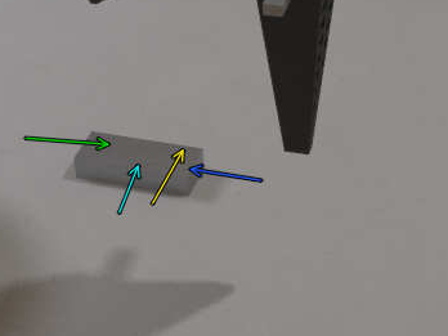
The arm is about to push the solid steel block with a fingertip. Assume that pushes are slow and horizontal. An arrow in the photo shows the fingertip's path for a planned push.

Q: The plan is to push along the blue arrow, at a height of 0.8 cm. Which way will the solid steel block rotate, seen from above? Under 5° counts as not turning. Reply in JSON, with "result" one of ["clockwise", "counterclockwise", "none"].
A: {"result": "none"}
